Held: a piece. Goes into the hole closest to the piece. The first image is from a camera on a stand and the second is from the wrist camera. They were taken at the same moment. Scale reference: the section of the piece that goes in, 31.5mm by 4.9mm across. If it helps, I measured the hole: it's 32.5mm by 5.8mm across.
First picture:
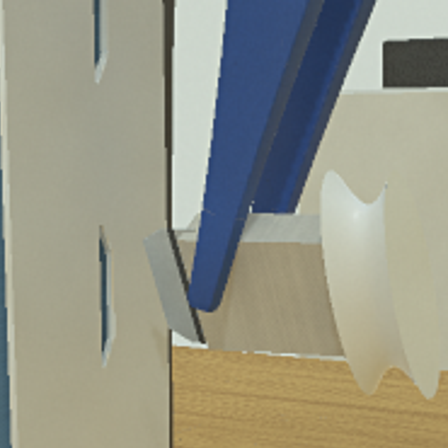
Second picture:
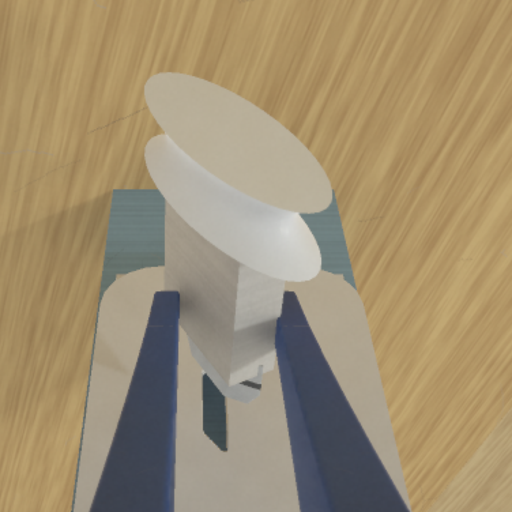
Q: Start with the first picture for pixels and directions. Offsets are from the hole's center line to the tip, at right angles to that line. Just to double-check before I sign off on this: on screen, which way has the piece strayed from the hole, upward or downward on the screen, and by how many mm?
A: Upward, 4 mm
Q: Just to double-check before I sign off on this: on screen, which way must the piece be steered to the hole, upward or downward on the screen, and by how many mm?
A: Downward, 4 mm
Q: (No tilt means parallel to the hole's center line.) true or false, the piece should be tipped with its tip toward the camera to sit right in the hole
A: true
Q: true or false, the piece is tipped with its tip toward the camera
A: false
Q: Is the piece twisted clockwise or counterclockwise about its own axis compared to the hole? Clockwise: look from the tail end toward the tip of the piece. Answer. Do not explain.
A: Counterclockwise
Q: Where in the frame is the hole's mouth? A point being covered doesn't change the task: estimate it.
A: (107,295)
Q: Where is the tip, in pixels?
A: (159,280)
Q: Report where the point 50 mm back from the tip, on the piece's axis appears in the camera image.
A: (356,287)
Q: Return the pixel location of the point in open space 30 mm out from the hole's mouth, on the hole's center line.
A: (221,298)
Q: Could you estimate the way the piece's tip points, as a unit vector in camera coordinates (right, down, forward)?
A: [-0.87, -0.10, 0.48]
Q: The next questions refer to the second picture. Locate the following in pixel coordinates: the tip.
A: (214,372)
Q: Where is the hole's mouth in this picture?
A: (214,400)
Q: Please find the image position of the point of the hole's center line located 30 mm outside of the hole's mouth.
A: (216,310)
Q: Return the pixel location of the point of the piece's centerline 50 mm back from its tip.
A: (226,194)
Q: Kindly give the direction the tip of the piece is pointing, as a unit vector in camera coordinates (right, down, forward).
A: [-0.03, 0.76, 0.65]
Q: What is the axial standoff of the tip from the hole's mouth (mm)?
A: 14 mm
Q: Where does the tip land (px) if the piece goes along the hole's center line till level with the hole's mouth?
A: (213,411)
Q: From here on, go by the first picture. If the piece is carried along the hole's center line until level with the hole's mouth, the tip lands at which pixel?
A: (107,279)
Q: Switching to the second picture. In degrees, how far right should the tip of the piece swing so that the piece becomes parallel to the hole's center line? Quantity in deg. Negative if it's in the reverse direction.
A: +2
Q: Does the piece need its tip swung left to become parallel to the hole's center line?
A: No
